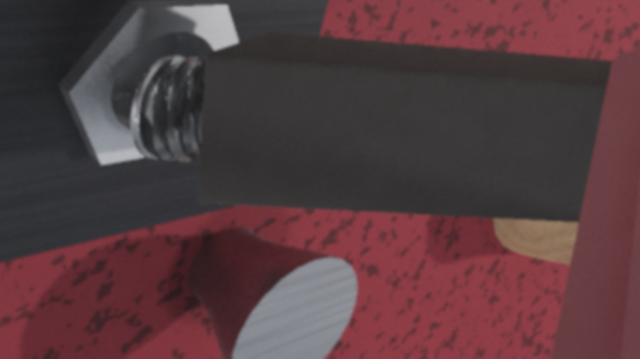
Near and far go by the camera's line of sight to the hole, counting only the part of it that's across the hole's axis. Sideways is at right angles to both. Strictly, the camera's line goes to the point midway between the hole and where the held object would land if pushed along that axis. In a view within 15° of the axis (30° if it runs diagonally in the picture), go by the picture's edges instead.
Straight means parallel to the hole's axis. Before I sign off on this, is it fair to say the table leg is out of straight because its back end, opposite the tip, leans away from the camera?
Yes
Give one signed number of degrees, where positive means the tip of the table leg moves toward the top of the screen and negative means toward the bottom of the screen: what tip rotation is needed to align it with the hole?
28
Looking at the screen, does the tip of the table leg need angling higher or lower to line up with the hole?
Higher
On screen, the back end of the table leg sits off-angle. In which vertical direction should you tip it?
Down
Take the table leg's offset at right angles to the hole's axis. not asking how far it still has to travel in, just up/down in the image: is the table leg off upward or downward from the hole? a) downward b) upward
a
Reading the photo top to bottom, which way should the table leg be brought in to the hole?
Toward the top
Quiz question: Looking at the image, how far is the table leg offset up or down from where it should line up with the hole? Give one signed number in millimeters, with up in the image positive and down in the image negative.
-3.4 mm
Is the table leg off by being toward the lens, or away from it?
Toward the lens, 2.7 mm.
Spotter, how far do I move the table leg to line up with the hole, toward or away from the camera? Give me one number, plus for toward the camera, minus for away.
-2.7 mm
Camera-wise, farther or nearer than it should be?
Nearer
